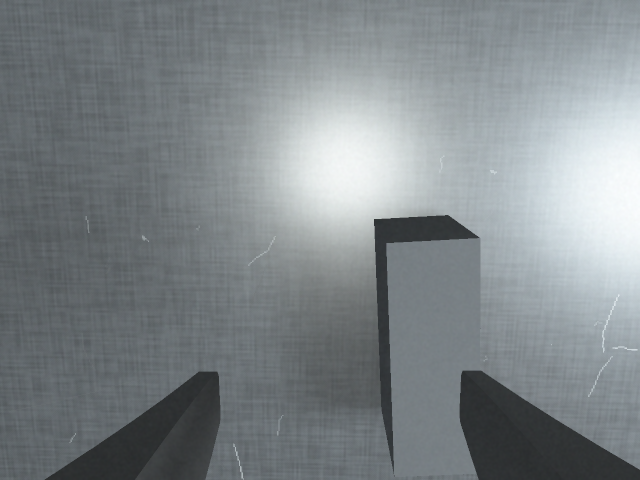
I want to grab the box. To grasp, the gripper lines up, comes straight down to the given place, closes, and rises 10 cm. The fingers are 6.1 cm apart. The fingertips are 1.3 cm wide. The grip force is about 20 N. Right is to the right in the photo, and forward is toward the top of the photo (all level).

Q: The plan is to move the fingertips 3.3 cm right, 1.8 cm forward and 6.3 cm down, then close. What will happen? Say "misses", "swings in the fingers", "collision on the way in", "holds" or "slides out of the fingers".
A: holds

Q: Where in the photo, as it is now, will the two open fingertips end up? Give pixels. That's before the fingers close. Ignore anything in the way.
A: [342, 264] and [512, 263]

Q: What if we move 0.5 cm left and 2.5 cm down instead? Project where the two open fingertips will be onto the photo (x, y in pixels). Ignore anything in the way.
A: [220, 354] and [424, 354]

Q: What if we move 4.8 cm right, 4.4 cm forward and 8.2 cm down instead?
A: [381, 187] and [540, 185]

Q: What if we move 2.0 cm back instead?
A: [221, 464] and [454, 464]

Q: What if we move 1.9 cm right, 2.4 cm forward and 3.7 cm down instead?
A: [300, 266] and [497, 265]

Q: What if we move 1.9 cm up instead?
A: [203, 436] and [480, 435]

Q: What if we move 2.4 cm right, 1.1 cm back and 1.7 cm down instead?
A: [316, 401] and [528, 401]

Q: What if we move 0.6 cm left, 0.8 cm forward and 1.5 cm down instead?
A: [205, 341] and [425, 340]
